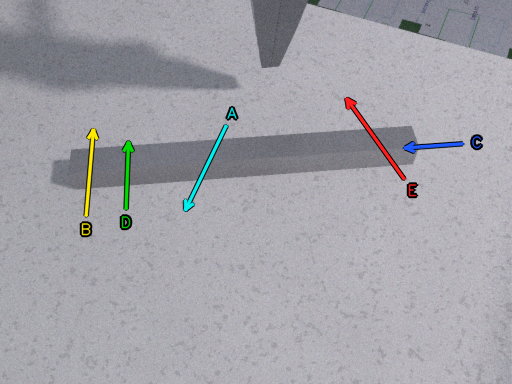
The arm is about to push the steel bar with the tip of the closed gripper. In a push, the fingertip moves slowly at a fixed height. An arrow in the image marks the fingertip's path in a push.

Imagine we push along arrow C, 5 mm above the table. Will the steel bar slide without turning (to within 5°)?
Yes.

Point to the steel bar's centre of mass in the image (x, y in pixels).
(246, 157)
